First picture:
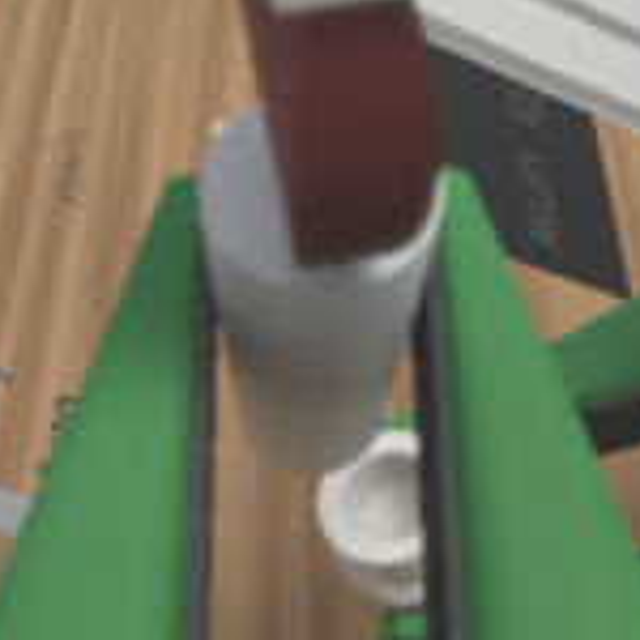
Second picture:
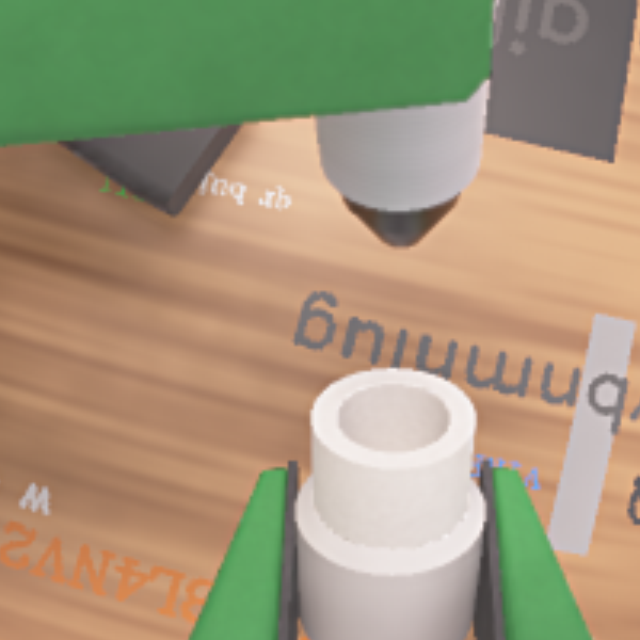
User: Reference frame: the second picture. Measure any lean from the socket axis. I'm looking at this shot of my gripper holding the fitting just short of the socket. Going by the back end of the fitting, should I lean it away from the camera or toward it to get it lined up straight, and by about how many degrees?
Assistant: Away from the camera, 18°
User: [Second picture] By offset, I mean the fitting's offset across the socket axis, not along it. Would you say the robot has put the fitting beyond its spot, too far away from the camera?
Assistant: Yes
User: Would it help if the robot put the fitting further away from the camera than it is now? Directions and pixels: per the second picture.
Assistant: No
